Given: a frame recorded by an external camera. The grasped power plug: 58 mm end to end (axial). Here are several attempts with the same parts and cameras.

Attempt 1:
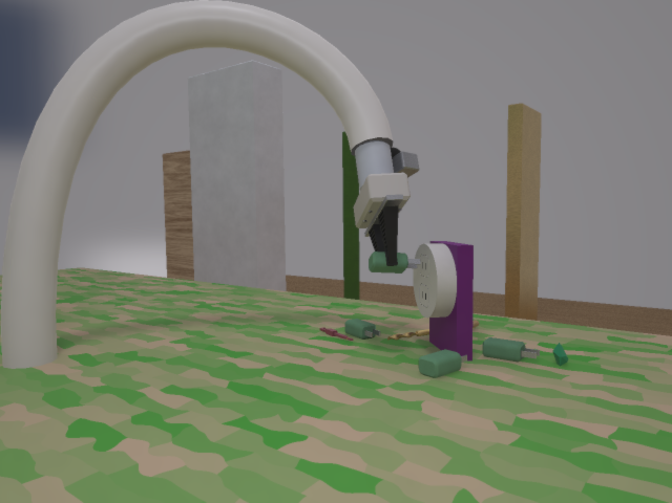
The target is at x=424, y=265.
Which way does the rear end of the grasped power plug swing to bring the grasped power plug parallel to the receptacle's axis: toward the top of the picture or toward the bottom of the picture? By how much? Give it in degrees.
Down, 4°

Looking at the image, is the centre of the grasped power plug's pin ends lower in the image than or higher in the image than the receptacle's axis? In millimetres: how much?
Higher, 2 mm

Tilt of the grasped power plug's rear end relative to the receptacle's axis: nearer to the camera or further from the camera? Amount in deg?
Nearer, 1°

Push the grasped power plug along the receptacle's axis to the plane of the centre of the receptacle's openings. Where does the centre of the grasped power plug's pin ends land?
x=422, y=263

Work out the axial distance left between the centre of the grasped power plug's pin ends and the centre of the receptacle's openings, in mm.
5 mm

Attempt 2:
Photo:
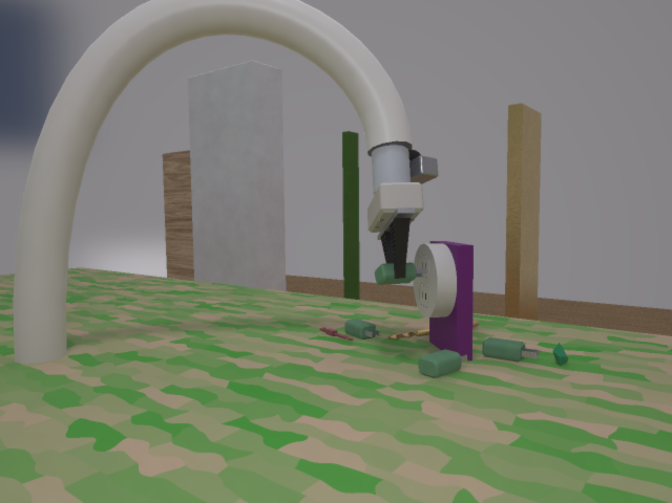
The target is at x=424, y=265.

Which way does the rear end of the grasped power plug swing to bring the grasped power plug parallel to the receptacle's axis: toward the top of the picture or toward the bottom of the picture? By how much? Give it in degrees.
Up, 1°

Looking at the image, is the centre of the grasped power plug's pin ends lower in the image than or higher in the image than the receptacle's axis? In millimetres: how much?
Lower, 7 mm

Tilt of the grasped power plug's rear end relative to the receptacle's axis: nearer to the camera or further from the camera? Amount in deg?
Nearer, 11°

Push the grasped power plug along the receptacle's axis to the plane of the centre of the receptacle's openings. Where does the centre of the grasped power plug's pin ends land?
x=426, y=272

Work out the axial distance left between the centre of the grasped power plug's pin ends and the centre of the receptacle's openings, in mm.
2 mm

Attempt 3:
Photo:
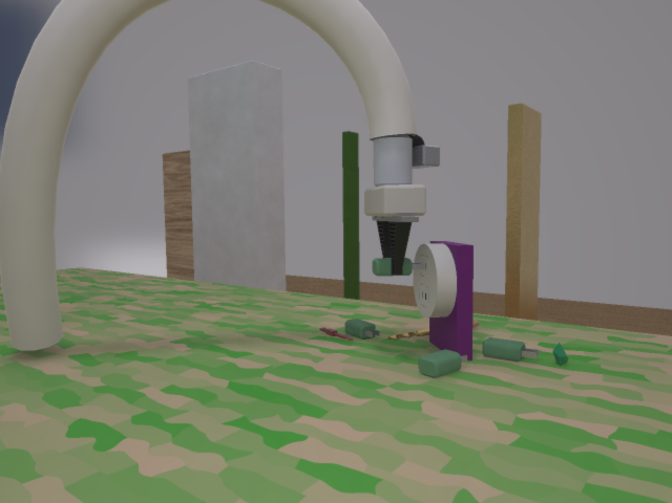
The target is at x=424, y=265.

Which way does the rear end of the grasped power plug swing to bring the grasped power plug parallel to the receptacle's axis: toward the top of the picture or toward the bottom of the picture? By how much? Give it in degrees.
0°

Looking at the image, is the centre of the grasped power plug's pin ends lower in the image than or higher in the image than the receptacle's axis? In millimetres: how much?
0 mm

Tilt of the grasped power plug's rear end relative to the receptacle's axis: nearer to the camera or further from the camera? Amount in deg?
0°

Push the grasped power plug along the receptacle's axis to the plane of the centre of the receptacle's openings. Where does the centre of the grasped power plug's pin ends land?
x=424, y=265

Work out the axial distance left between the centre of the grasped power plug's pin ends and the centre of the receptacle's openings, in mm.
2 mm

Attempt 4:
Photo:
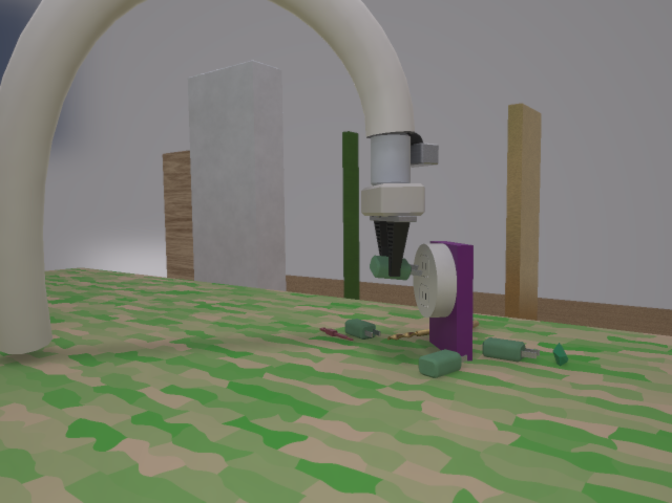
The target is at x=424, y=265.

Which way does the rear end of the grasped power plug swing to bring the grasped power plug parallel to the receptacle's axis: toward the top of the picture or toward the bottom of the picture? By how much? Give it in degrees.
Down, 6°

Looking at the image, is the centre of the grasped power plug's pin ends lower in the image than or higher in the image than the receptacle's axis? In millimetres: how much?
Lower, 5 mm

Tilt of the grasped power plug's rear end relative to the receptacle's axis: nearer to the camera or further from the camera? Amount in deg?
Nearer, 9°

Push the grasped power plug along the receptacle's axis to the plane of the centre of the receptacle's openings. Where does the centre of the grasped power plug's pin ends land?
x=426, y=270

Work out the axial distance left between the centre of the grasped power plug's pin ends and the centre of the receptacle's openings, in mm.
8 mm

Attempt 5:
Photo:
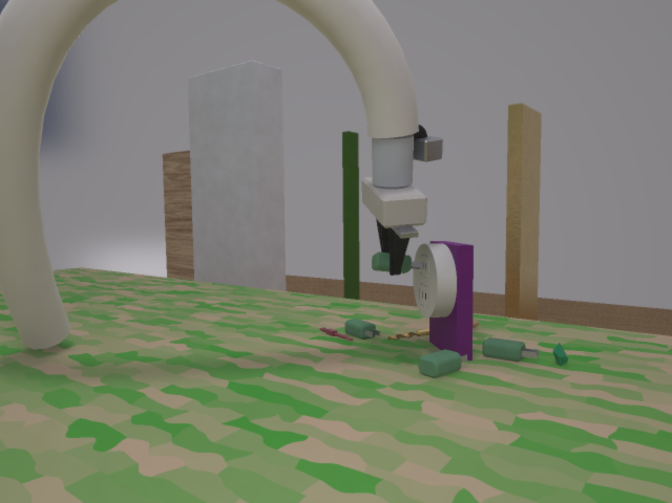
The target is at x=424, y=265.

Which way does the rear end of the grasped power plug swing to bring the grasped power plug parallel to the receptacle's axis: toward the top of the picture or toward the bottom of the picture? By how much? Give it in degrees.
Down, 7°

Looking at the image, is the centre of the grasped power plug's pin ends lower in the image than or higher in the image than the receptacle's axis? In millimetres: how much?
0 mm

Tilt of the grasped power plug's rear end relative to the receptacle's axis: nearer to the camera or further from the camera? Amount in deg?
Nearer, 1°

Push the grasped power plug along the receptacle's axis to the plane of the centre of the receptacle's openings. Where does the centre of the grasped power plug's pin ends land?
x=424, y=265

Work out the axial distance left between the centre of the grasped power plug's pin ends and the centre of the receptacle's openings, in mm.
3 mm

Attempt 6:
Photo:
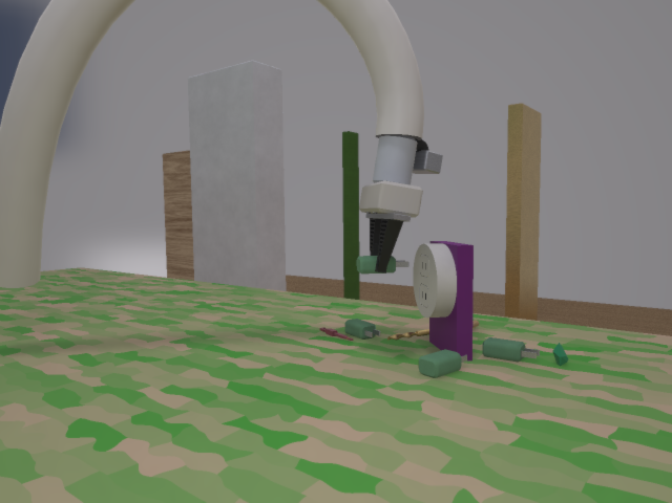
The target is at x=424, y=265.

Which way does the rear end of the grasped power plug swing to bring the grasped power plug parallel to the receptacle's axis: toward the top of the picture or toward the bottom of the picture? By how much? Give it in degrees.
0°

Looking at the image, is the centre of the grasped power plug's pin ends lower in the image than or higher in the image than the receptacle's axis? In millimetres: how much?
Higher, 3 mm

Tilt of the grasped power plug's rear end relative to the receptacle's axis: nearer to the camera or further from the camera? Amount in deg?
0°

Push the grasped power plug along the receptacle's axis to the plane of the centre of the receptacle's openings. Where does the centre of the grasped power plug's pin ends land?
x=422, y=263

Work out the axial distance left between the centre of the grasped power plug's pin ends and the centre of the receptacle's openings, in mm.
19 mm

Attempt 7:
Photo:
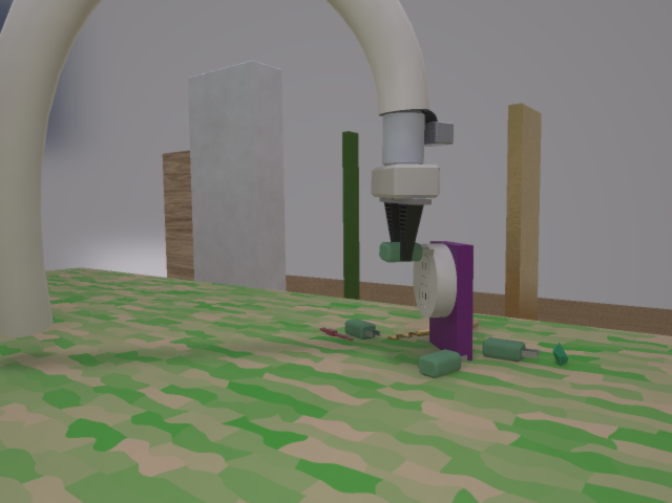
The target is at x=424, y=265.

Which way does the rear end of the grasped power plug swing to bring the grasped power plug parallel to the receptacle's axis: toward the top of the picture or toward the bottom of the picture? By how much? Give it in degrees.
0°

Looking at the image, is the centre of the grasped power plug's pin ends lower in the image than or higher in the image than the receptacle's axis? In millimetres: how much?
Higher, 17 mm

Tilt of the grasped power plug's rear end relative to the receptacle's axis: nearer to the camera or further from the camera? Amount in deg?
Nearer, 11°

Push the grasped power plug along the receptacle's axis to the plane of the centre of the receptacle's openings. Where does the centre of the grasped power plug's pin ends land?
x=432, y=250

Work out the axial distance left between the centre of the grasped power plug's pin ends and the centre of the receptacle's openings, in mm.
1 mm

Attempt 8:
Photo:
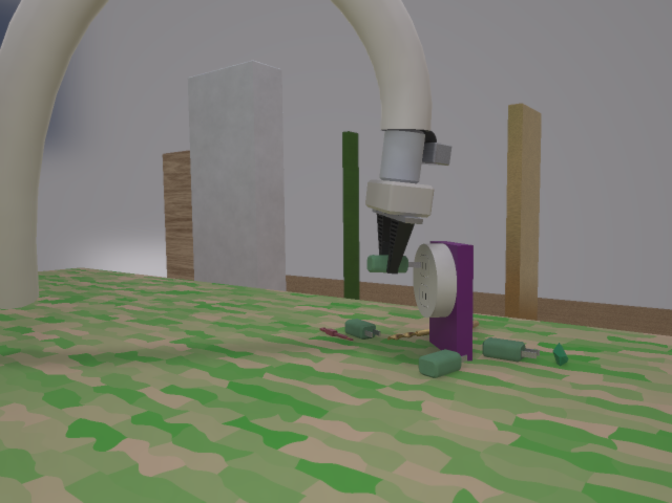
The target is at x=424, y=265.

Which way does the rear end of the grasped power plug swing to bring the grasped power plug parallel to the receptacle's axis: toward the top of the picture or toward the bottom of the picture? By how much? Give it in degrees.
Down, 3°

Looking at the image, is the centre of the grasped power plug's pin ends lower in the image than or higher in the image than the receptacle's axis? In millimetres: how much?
Higher, 1 mm

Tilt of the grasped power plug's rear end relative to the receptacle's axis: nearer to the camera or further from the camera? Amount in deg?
Nearer, 3°

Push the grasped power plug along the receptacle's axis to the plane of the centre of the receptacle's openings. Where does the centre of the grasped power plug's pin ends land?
x=427, y=264

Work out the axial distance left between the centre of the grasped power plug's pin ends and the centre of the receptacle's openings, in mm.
11 mm
